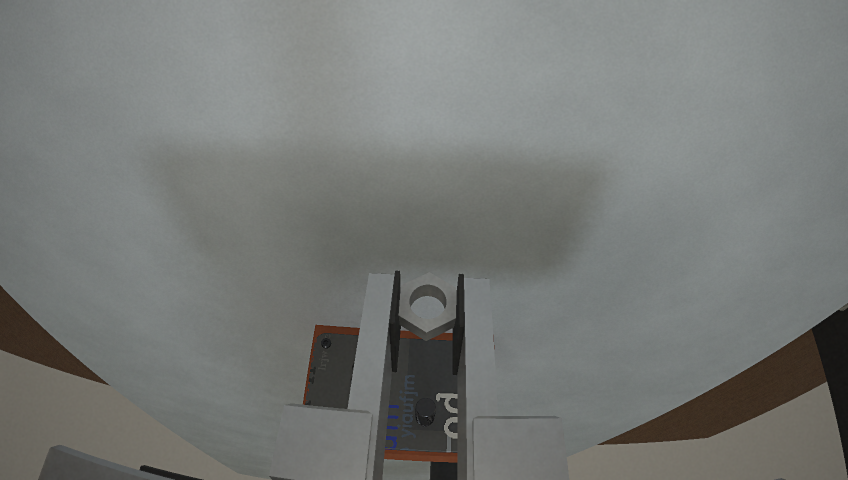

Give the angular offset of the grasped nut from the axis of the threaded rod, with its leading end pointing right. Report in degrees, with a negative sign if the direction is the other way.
0

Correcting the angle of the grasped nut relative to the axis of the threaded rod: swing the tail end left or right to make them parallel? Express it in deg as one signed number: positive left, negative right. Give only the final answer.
0

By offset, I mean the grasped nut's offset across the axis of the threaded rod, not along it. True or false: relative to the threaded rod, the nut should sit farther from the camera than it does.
False

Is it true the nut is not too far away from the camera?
No

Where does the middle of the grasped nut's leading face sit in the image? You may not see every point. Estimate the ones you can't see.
(427, 312)

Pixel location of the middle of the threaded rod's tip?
(425, 407)

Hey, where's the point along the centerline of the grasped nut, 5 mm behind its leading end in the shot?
(427, 304)

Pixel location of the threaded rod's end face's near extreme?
(425, 416)

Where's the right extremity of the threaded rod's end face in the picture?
(435, 407)

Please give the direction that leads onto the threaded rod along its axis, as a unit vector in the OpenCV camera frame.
[-0.05, 0.58, 0.81]

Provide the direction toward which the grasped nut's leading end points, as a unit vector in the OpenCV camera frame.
[-0.04, 0.49, 0.87]

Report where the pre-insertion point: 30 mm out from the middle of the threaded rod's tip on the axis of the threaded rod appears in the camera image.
(427, 382)

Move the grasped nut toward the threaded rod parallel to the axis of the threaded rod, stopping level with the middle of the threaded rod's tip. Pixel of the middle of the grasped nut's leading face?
(422, 399)

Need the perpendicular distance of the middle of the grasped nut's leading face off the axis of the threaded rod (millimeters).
3
